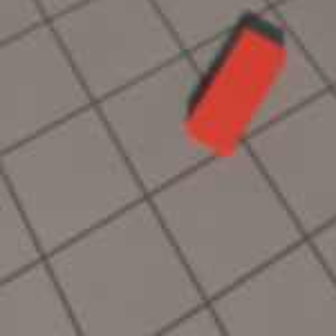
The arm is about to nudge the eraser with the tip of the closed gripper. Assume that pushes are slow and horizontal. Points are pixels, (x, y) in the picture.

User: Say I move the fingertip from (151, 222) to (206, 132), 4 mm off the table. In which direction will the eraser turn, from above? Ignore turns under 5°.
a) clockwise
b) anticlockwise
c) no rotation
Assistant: c
